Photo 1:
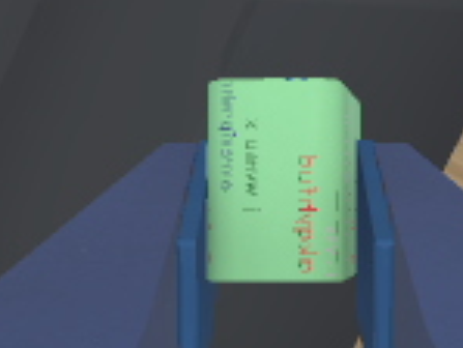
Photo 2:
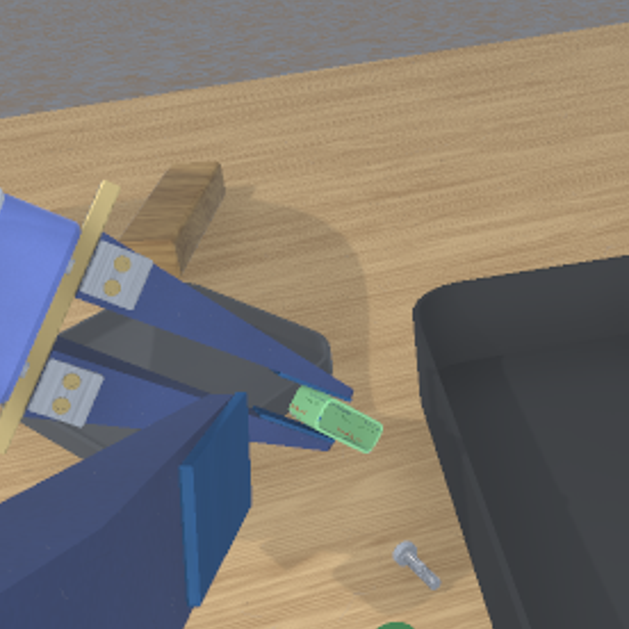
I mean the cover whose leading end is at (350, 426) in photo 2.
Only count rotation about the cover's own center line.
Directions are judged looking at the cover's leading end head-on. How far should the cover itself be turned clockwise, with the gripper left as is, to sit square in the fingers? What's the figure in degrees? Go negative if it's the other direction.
-7
